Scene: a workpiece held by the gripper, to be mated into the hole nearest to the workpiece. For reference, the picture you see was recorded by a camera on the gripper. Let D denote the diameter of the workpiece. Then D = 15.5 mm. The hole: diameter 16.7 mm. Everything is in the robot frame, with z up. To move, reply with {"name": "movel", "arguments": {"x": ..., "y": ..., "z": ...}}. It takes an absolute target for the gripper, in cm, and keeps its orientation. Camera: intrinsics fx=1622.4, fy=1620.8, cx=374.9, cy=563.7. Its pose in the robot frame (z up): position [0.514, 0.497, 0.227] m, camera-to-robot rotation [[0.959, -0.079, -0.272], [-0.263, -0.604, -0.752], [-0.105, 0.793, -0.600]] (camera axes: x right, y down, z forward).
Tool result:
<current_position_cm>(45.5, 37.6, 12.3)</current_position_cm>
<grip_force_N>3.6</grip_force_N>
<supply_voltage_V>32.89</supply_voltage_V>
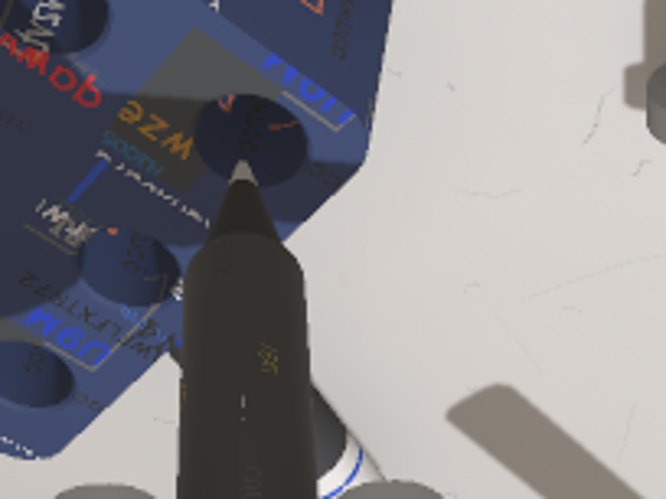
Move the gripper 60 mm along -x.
{"name": "movel", "arguments": {"x": 39.5, "y": 37.6, "z": 12.3}}
